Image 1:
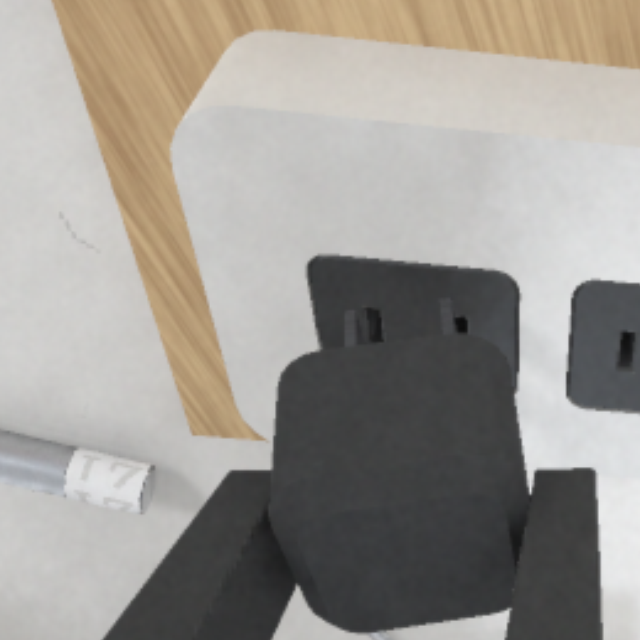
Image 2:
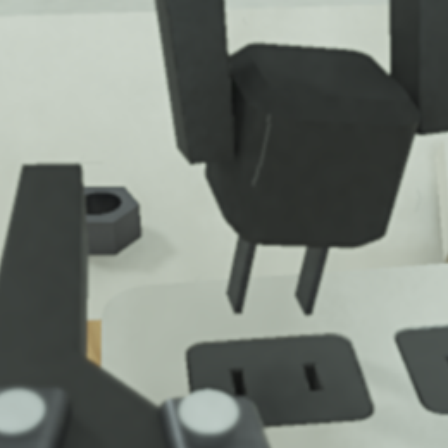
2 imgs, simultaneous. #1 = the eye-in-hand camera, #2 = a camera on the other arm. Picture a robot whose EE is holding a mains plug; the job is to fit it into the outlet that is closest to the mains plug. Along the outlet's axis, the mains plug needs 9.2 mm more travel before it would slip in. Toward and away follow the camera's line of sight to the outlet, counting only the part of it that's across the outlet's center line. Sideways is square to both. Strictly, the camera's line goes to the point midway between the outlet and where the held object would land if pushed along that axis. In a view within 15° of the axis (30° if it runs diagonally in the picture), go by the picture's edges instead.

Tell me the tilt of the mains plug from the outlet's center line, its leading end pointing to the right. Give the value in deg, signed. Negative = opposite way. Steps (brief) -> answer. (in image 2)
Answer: Leading end at [268, 306]
30 mm back along its center line: [304, 152]
If it were straight, that would be at [269, 152]
The difference has a component of 35.4 px to the right
At about 6.32 px/mm, that's 35.4 / 6.32 = 5.6 mm
Its rear end leans asin(5.6 / 30) = 11° that way, so its leading end points to the left
Answer: -11
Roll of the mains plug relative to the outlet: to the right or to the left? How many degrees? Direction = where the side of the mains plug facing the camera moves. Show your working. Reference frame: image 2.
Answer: Across its leading end, its midline runs from [229, 305] to [306, 306]
Matched to the outlet, that would run from [228, 302] to [307, 309]
So it's rolled about 7° to the right
Answer: right, 7 deg
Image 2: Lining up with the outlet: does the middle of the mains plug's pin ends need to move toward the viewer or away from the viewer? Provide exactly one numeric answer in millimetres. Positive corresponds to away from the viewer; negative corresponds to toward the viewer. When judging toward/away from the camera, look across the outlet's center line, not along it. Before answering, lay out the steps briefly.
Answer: Image 2: leading end at [268, 306], outlet at [275, 379]
Image 1: leading end at [402, 321], outlet at [417, 332]
Let g be the gap along the axis, d the offset away from image 2's camera, and s the offset to the right in image 2
s ≈ -1.4 mm
In image 2 it looks 12.7 mm out along the axis: 0.78 g + 0.63 d = 12.7
In image 1 it looks -0.9 mm out along the axis: 0.63 g - 0.77 d - 0.08 s = -0.9
Solving: g = 9.2 mm, d = 8.8 mm
Answer: -8.8
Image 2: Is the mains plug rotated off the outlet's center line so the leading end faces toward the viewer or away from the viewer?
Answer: toward
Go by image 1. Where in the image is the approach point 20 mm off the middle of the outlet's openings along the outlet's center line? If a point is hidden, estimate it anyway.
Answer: [395, 423]
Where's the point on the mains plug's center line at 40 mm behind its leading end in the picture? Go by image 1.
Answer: [413, 541]
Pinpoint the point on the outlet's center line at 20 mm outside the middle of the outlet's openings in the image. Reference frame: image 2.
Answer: [276, 283]
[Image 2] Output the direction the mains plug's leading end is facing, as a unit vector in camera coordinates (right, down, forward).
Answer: [-0.13, 0.84, 0.52]
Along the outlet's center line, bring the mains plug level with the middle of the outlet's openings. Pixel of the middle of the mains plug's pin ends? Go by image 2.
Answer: [268, 348]
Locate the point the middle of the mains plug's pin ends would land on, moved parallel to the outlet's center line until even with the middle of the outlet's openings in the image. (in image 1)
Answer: [413, 282]
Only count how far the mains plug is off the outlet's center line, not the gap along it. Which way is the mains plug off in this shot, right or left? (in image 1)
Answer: It's off to the left.
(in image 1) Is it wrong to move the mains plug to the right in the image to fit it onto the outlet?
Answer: No
